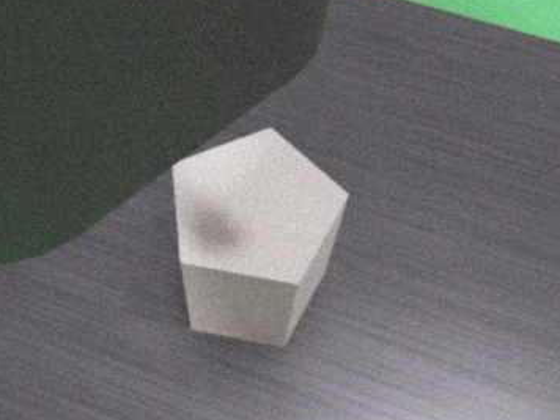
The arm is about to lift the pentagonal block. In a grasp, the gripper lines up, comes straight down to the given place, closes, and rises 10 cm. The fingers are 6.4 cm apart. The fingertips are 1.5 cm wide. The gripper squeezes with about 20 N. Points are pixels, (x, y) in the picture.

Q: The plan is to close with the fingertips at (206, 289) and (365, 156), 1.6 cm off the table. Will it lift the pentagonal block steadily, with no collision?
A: No
